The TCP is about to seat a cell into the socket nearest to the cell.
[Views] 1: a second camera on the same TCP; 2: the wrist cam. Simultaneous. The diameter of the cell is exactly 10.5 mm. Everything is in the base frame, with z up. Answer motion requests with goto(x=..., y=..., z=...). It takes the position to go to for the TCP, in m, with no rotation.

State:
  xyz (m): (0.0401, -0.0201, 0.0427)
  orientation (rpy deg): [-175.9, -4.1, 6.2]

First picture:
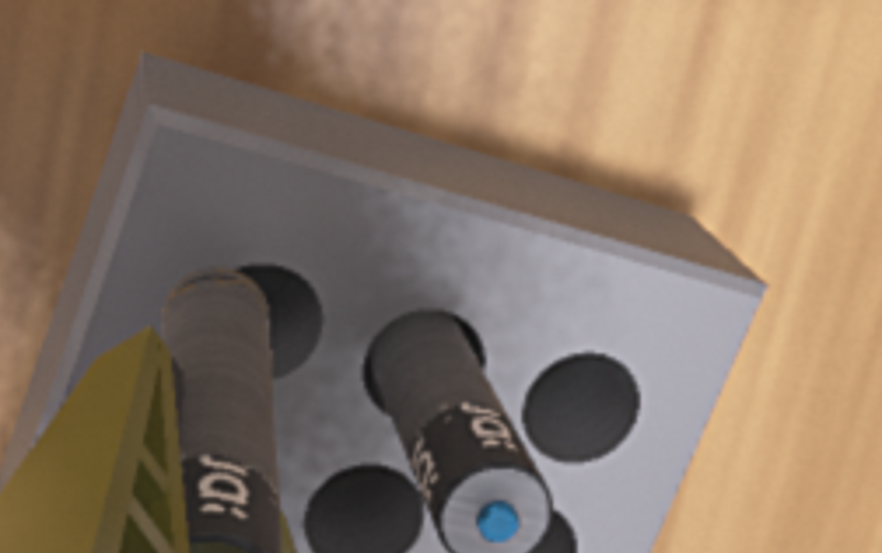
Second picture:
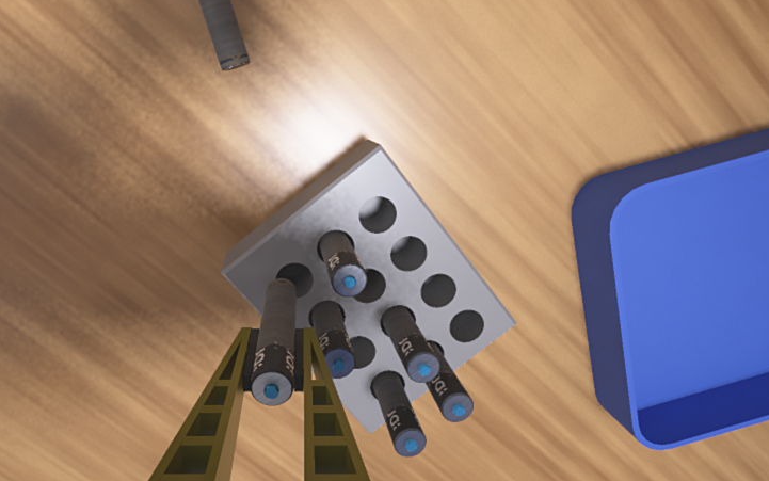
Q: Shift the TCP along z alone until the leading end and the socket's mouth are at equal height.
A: goto(x=0.0401, y=-0.0201, z=0.0402)
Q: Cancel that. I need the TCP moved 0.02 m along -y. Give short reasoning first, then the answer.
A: Now at (0.0401, -0.0201, 0.0427)
Move by (0.0000, -0.0200, 0.0000)
x: 0.0401 + 0.0000 = 0.0401
y: -0.0201 - 0.0200 = -0.0401
z: 0.0427 + 0.0000 = 0.0427
Final answer: goto(x=0.0401, y=-0.0401, z=0.0427)
